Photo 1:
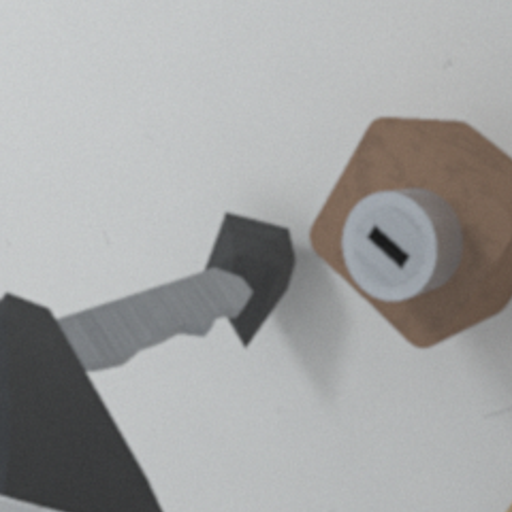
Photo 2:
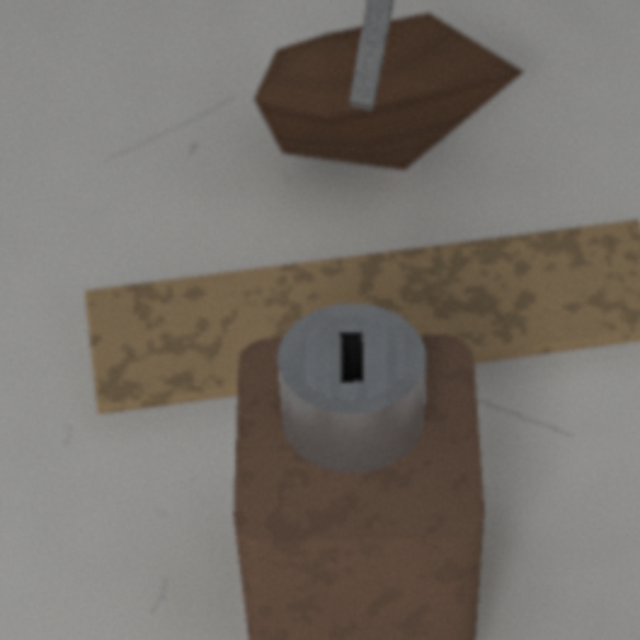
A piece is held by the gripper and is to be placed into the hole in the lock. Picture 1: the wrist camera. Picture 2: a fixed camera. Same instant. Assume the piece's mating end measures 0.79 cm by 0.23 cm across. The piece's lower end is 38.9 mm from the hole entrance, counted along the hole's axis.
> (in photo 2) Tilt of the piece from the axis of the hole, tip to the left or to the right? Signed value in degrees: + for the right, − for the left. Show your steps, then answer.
Tip at [363, 101]
10 mm back along its center line: [376, 22]
If it were straight, that would be at [361, 21]
The difference has a component of 15.1 px to the right
At about 9.98 px/mm, that's 15.1 / 9.98 = 1.5 mm
Its rear end leans asin(1.5 / 10) = 9° that way, so its tip points to the left
=> -9

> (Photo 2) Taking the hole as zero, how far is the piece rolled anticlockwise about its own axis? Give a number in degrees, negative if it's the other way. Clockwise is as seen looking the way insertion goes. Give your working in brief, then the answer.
Across its tip, its midline runs from [352, 99] to [373, 104]
Matched to the hole, that would run from [352, 100] to [374, 102]
So it's rolled about 10° clockwise
=> -10
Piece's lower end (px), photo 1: [243, 290]
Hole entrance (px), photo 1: [388, 246]
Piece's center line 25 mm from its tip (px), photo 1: [91, 344]
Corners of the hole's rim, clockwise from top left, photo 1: [374, 224], [410, 256], [401, 269], [366, 237]
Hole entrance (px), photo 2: [351, 357]
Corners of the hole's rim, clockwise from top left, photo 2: [339, 332], [362, 331], [363, 382], [340, 382]
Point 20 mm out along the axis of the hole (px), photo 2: [348, 236]
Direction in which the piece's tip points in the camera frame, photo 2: [-0.15, 0.56, 0.81]
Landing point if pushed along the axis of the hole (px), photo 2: [367, 355]
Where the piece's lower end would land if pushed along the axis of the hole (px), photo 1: [383, 256]

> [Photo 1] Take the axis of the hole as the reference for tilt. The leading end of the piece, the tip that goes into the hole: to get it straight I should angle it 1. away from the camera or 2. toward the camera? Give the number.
1
